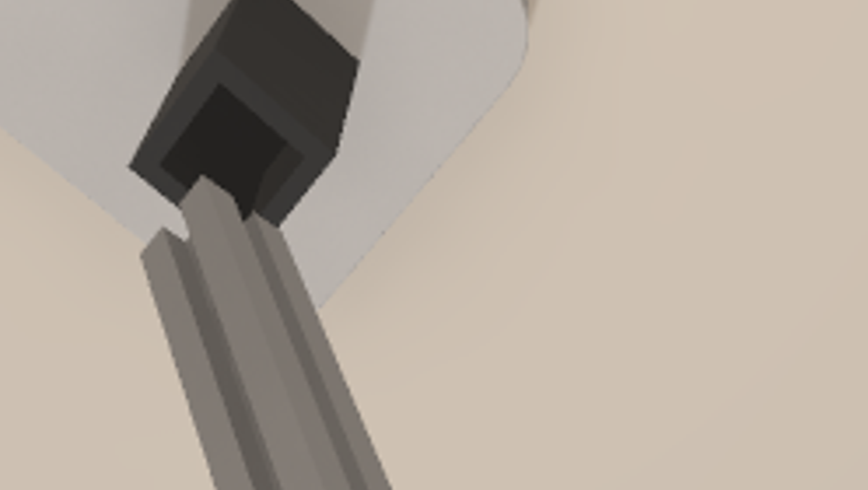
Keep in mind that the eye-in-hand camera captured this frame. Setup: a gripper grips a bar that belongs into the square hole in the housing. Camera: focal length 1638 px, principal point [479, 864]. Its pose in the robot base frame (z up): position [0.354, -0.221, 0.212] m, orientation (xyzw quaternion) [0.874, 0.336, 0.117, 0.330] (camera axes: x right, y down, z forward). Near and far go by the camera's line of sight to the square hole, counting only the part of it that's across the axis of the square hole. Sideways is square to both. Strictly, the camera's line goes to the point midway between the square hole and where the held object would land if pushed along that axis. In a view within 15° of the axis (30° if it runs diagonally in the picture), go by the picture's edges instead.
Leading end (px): [211, 243]
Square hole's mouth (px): [231, 161]
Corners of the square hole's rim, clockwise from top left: [219, 82], [305, 157], [243, 235], [158, 165]
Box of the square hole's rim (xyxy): [158, 82, 305, 235]
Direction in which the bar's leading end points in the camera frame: [-0.30, -0.75, 0.59]
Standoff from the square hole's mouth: 12.6 mm
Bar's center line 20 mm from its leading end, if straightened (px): [179, 327]
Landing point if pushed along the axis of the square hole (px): [228, 198]
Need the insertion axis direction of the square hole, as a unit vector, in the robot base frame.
[0.00, 0.00, -1.00]
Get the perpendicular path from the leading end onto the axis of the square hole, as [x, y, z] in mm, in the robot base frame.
[-2.0, 3.2, 0.0]
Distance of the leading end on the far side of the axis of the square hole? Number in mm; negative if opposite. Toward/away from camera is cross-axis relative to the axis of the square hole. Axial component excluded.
3.6
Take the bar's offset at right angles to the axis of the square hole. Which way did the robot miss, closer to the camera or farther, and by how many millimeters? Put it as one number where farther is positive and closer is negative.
+3.6 mm
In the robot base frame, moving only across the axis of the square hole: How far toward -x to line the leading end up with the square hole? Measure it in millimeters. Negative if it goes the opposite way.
2.0
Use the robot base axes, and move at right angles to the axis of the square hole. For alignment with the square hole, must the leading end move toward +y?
Yes
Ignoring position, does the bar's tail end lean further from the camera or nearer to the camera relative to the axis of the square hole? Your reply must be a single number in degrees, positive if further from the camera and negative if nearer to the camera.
1
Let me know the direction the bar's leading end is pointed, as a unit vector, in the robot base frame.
[-0.35, -0.07, -0.93]
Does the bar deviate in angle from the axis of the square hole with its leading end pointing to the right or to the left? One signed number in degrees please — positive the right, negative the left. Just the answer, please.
-21
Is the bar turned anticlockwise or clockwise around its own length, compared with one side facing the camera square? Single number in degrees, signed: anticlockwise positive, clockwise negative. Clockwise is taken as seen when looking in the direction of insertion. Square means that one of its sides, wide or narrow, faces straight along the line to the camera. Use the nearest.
33
